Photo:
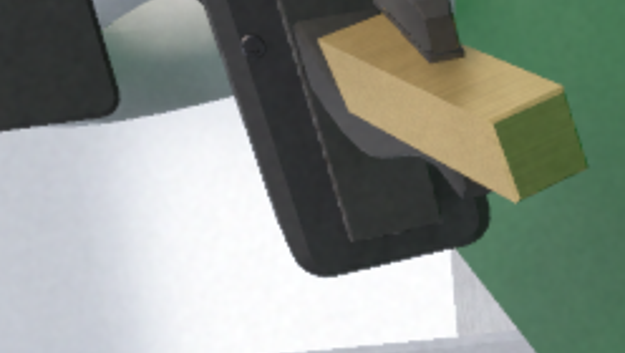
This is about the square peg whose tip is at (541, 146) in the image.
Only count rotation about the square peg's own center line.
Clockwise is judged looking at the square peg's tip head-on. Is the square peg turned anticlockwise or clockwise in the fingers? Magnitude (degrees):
7.7° anticlockwise

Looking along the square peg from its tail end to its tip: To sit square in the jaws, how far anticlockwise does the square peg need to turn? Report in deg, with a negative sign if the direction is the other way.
+7.7
